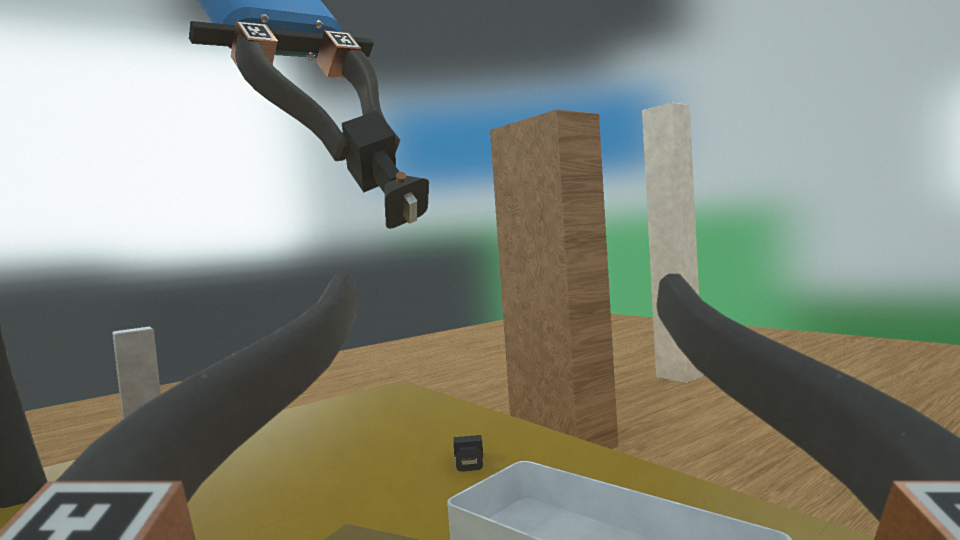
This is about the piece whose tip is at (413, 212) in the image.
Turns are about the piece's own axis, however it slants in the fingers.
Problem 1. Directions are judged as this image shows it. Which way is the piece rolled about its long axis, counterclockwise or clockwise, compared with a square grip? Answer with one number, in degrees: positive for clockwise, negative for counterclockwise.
-22

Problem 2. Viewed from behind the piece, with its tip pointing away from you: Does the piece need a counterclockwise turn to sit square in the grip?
Yes

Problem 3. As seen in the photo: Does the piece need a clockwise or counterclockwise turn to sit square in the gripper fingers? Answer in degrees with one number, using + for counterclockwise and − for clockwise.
-22

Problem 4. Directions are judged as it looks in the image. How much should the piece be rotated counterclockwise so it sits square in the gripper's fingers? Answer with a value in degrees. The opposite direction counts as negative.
-22
